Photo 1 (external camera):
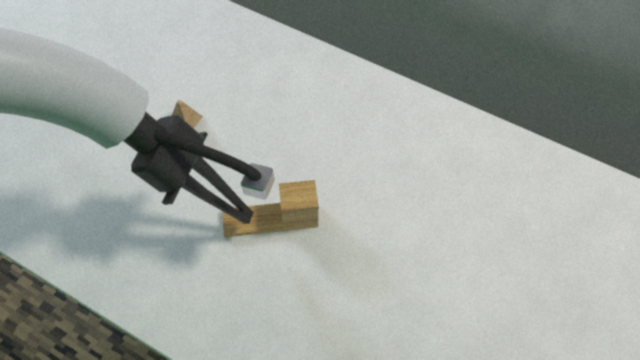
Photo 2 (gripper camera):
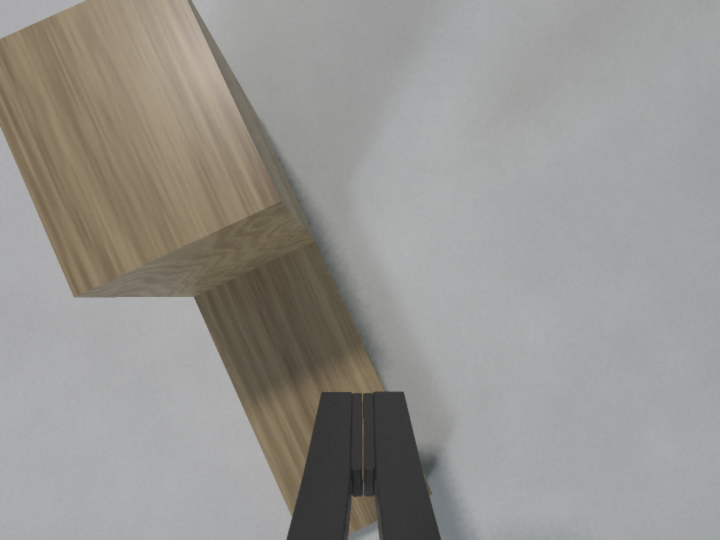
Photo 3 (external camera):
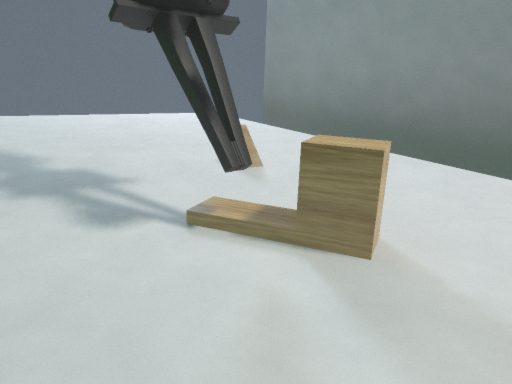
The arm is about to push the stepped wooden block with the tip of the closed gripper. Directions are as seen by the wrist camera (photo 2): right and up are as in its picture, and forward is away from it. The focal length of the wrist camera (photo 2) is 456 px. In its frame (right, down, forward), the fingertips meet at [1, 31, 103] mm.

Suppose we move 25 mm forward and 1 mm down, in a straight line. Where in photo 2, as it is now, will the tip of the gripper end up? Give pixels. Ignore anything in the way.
[362, 385]

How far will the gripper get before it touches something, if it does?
All the way
